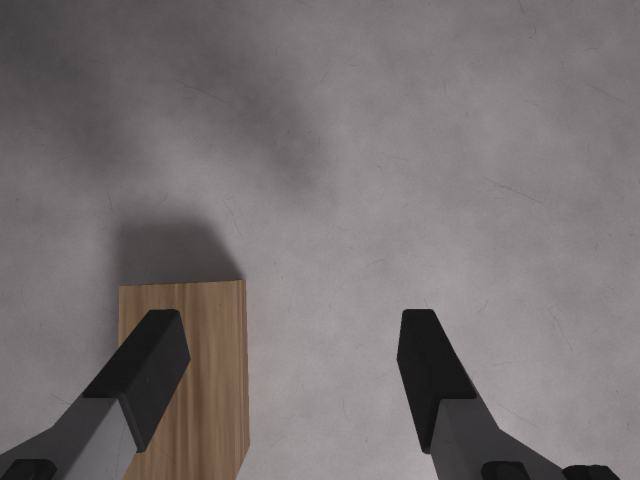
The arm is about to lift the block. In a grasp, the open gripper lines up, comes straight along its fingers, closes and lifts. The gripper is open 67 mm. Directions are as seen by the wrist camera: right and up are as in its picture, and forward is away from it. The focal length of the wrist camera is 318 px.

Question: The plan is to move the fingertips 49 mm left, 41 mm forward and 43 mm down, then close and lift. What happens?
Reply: It's held firmly, and lifts cleanly.

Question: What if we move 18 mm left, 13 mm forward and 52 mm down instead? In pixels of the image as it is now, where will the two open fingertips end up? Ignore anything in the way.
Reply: (151, 472) and (340, 473)

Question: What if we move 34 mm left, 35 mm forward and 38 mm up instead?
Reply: (140, 221) and (297, 220)
